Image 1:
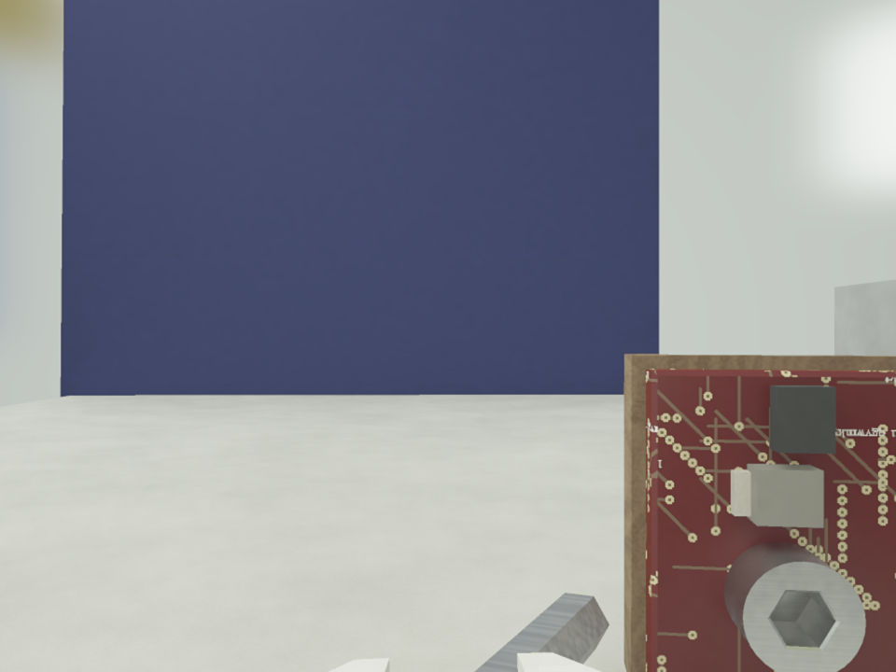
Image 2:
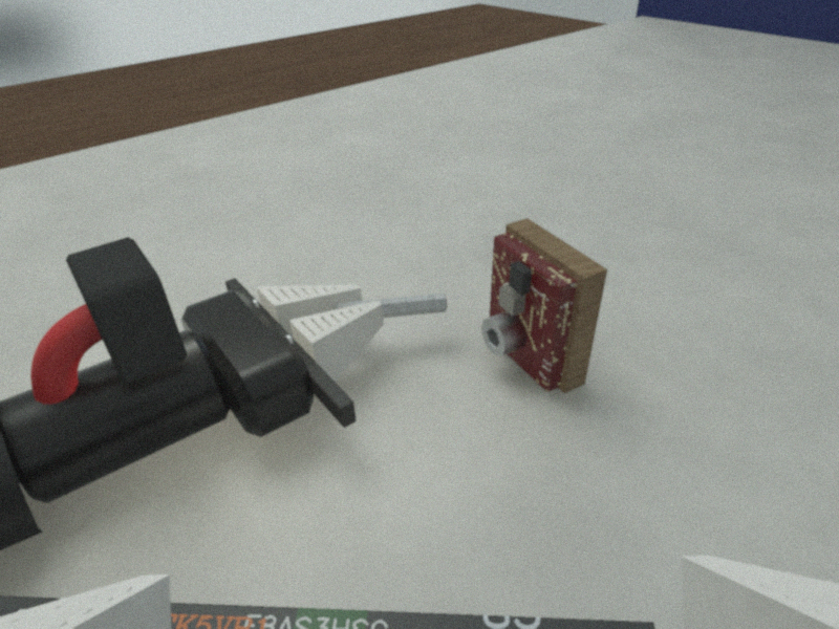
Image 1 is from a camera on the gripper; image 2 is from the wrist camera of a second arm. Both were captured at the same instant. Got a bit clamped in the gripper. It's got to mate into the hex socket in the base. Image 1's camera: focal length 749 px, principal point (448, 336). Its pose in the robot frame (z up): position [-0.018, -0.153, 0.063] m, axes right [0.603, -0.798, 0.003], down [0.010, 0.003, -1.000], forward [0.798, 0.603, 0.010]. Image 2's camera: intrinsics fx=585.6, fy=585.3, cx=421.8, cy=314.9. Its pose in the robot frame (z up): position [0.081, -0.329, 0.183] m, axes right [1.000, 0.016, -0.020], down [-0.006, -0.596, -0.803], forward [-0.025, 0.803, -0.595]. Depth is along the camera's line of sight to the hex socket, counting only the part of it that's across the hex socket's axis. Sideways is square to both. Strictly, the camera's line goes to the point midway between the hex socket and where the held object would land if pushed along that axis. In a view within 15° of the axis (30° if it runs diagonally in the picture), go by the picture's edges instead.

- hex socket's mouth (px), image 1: (803, 620)
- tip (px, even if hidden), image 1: (581, 619)
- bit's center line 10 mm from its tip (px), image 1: (559, 641)
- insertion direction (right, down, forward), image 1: [0.12, 0.01, 0.99]
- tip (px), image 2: (445, 302)
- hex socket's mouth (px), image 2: (492, 337)
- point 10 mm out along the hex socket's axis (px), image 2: (473, 344)
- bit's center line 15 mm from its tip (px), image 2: (414, 305)
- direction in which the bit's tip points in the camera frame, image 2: [0.99, -0.10, 0.12]
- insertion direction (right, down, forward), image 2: [0.87, -0.30, 0.38]
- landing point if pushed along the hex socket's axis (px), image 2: (453, 300)
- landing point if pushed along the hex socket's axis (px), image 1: (579, 609)

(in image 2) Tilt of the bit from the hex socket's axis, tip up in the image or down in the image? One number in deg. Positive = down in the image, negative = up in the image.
+14

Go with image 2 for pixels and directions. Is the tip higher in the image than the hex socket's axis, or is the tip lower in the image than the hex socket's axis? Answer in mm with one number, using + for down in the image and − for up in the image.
-22.5

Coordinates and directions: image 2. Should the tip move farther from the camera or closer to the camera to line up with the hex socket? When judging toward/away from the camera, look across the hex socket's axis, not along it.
closer

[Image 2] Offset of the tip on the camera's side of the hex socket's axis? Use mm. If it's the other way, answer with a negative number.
-24.9

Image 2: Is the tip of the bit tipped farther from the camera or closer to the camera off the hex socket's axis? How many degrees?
15° closer

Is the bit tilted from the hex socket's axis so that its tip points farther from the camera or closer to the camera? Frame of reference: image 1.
farther

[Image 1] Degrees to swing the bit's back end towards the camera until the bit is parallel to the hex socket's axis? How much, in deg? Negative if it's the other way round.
-11

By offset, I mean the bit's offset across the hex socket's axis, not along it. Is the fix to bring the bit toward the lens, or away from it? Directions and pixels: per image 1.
Away from the lens, 16.2 mm.

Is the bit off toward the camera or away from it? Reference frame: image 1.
toward
